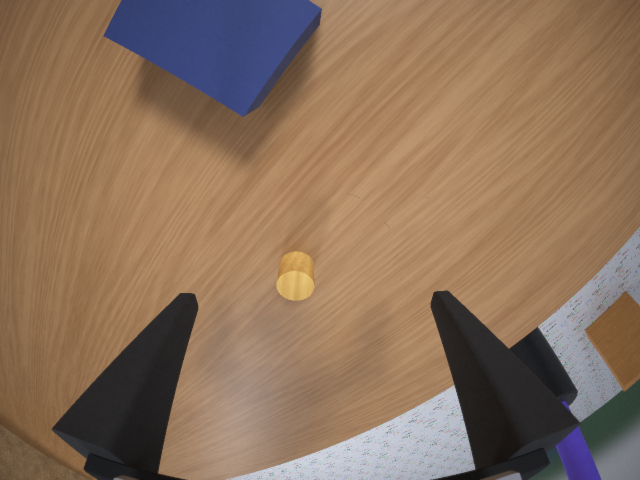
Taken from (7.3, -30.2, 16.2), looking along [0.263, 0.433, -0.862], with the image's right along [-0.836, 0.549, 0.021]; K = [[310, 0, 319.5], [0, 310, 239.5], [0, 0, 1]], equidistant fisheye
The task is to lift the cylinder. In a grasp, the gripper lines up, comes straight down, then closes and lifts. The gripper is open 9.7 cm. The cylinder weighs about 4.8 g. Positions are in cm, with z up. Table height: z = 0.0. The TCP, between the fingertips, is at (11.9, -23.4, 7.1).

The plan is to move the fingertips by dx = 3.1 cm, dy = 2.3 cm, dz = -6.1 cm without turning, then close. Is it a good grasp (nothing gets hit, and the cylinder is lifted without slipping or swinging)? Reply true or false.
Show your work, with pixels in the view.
Open fingertips: (217, 279) and (369, 278)
Their height above the table: 1.0 cm
Way in: clear.
The fingers overlap it by 1.1 cm from their tips.
Width at the pads: 2.1 cm
Once gripped, the pads press on it head-on.
Weight: about 4.8 g
Center of mass: (296, 275), 0.4 cm horizontally from the middle of where it's gripped
The pads can hold that.
Answer: true

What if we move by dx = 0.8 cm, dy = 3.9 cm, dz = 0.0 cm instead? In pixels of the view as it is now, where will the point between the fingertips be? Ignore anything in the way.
(347, 358)

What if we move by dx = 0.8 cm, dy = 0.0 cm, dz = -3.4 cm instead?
(300, 263)

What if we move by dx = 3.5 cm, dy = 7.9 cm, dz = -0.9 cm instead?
(339, 394)

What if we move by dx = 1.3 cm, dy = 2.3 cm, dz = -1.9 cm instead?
(317, 316)
